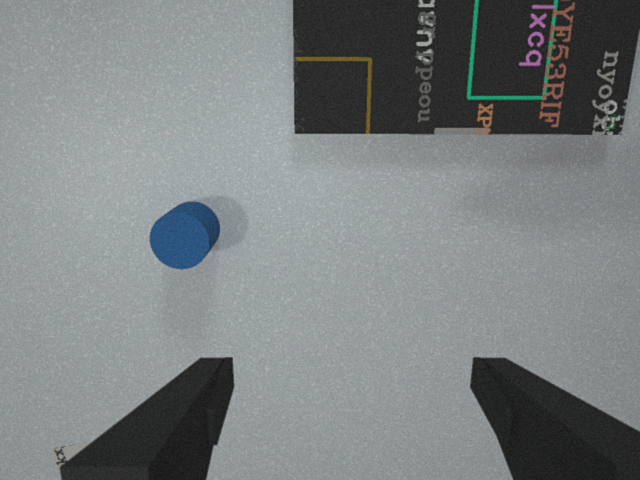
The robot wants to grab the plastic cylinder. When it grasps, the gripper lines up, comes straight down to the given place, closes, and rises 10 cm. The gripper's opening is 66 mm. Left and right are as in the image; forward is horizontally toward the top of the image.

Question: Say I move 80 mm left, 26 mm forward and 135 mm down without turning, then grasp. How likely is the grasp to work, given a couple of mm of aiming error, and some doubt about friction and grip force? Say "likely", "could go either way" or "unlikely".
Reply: unlikely

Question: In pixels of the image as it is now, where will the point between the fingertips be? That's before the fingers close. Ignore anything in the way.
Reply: (187, 193)

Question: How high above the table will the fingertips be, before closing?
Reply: 16 mm

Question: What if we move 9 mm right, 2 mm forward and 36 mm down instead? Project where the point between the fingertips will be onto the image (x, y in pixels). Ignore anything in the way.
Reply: (372, 310)

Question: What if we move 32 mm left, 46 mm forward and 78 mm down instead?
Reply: (262, 170)
